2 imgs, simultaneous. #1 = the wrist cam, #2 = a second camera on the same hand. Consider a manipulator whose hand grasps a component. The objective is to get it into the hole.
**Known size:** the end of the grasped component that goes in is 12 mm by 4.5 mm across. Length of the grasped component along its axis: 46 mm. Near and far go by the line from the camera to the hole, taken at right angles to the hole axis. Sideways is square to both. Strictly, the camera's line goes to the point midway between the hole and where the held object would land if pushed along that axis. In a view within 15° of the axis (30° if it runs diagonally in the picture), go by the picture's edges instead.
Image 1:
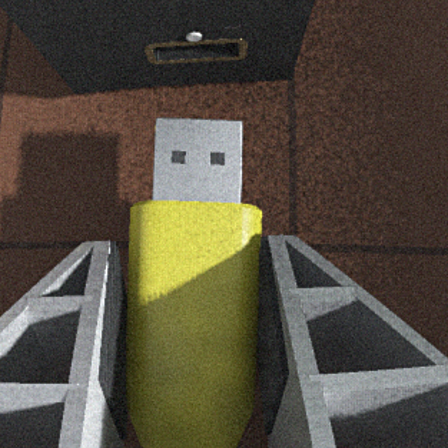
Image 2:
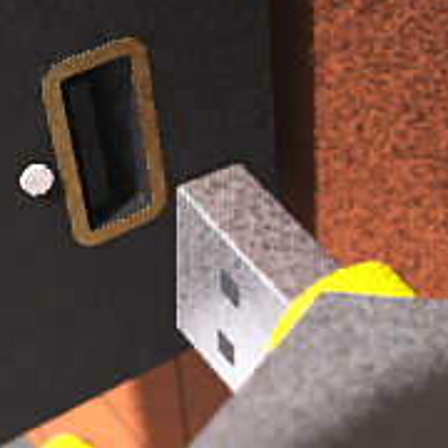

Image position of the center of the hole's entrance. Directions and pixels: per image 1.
[196, 51]
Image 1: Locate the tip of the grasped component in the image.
[199, 122]
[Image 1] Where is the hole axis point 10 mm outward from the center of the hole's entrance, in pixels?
[199, 114]
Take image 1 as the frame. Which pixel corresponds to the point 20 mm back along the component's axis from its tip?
[194, 263]
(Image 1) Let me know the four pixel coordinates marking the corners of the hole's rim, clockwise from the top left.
[151, 47], [239, 42], [239, 56], [156, 61]
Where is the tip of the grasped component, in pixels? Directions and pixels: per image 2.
[205, 246]
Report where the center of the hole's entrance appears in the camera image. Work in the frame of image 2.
[108, 147]
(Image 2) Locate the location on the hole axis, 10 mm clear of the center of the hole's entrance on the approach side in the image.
[193, 234]
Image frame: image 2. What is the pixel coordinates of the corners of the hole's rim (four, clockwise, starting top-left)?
[57, 80], [129, 52], [152, 205], [89, 233]
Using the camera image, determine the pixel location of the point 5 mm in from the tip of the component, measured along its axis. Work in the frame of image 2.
[252, 297]
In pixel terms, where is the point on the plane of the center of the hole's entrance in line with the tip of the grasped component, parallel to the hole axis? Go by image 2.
[108, 147]
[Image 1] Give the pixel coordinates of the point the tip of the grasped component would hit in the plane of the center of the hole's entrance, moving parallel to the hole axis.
[196, 51]
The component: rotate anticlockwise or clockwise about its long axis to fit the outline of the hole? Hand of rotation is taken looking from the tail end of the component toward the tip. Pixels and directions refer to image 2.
anticlockwise
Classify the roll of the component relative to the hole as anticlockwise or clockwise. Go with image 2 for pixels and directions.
clockwise
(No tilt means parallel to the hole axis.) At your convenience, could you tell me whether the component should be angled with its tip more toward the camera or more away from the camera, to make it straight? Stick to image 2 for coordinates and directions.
Away
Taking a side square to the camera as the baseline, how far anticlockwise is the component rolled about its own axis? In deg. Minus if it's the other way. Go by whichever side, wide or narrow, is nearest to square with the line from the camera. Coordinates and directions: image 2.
-31
